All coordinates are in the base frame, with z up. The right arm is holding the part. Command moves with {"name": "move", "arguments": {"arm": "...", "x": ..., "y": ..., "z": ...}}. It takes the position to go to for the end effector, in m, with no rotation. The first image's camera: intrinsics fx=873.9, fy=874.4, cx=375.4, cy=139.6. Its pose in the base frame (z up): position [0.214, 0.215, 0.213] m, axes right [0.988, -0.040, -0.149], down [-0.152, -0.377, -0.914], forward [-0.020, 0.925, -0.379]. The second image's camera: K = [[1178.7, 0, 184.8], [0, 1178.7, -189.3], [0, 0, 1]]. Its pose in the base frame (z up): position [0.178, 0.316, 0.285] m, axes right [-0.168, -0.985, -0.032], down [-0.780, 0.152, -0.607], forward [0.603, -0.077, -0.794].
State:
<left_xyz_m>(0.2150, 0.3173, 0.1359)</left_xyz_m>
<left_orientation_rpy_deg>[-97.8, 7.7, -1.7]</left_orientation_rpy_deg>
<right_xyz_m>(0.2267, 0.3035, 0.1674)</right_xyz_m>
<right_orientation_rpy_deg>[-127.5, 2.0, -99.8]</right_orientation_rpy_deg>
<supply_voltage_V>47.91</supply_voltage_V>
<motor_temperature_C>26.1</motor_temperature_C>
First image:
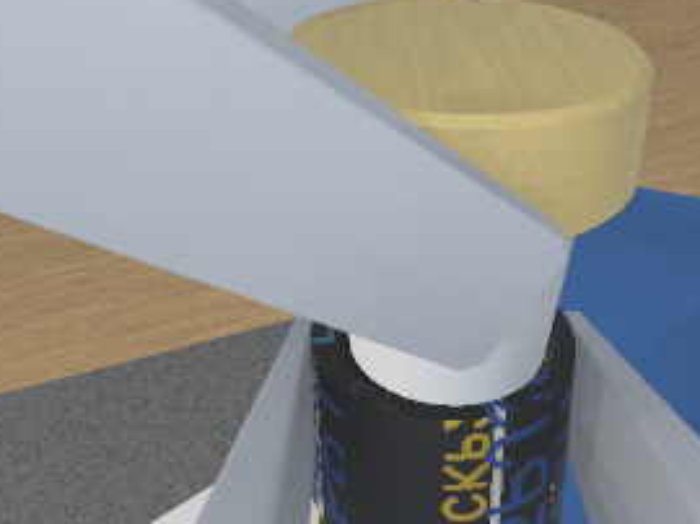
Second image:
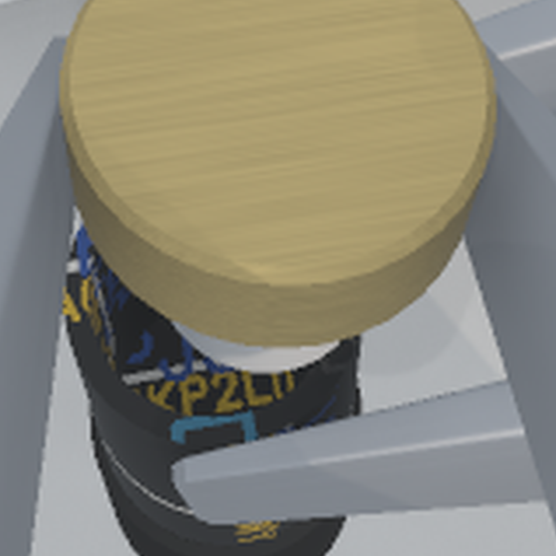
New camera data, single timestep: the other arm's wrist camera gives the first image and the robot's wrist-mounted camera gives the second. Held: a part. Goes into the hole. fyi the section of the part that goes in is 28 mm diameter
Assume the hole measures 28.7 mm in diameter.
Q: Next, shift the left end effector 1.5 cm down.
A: {"name": "move", "arguments": {"arm": "left", "x": 0.2150, "y": 0.3173, "z": 0.1209}}
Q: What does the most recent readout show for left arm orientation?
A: [-97.8, 7.7, -1.7]
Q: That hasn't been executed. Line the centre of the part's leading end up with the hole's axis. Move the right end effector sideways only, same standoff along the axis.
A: {"name": "move", "arguments": {"arm": "right", "x": 0.2268, "y": 0.3090, "z": 0.1674}}
